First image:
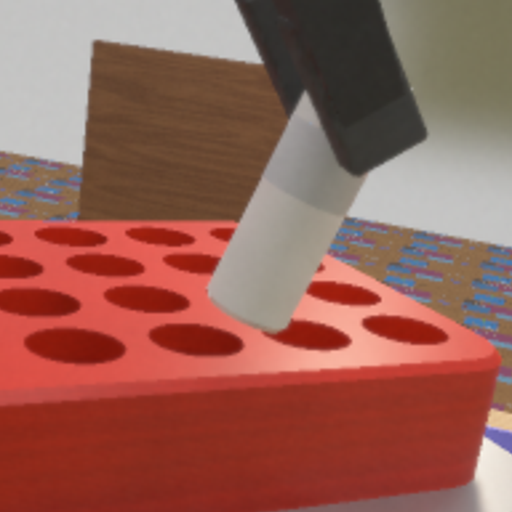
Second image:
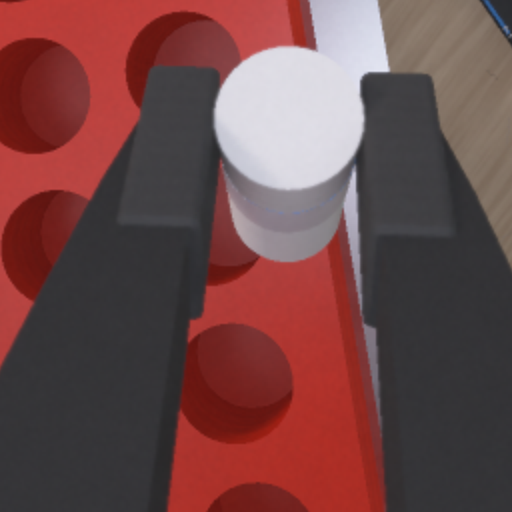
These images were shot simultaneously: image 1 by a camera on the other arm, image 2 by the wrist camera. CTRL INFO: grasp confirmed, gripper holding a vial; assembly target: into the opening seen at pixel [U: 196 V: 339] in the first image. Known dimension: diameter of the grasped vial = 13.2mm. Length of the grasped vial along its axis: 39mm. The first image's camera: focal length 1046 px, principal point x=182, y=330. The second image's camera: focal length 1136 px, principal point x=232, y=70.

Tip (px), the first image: x=244, y=311
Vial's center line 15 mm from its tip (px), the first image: x=290, y=223
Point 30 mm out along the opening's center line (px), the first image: x=220, y=153
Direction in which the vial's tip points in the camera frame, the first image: [-0.42, 0.85, 0.31]
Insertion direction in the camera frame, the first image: [-0.11, 0.94, 0.33]
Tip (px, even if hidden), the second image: x=286, y=209
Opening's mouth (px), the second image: x=208, y=226
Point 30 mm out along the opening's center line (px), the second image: x=161, y=258
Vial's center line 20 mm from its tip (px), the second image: x=287, y=169
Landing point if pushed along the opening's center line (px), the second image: x=292, y=202
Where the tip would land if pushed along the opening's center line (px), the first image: x=236, y=365
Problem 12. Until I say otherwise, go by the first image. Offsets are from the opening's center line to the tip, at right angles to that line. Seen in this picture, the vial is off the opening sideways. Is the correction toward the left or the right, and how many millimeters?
Toward the left, 7 mm
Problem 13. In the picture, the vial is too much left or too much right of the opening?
Too much right
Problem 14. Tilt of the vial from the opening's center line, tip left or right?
Left
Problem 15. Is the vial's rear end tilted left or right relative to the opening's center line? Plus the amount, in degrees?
18° right
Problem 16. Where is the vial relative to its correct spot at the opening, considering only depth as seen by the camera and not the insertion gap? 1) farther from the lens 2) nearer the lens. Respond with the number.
2
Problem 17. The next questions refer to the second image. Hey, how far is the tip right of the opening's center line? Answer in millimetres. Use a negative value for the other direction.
11
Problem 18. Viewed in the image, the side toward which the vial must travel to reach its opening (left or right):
Left
